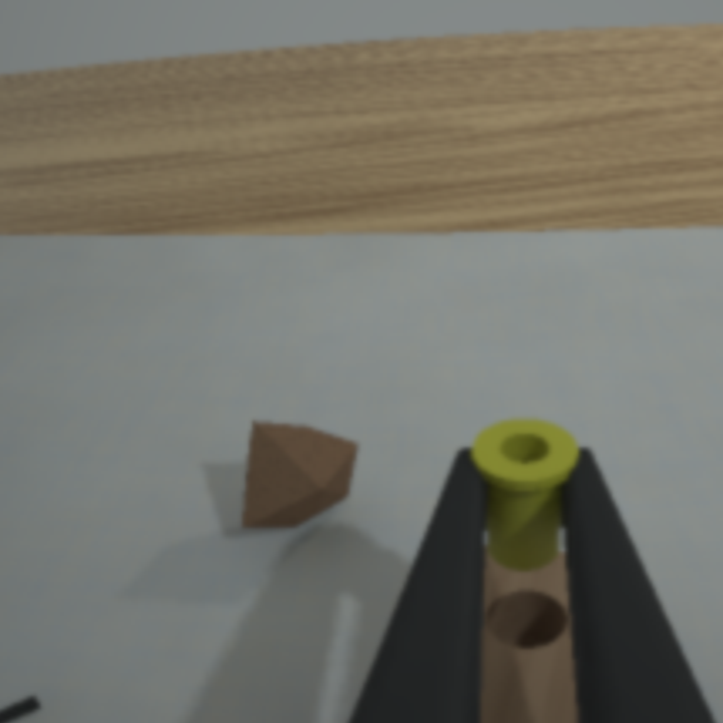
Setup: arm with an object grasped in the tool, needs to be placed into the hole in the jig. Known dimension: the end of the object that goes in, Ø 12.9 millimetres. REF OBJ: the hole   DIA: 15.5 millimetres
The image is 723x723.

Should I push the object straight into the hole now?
Yes. It's lined up and straight, so push it straight in.
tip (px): x=523, y=546
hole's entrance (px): x=526, y=618
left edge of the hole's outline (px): x=485, y=617
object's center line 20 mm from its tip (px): x=524, y=458
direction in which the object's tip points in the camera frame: [0.00, 0.94, 0.34]
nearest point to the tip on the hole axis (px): x=528, y=548
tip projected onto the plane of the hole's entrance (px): x=522, y=617
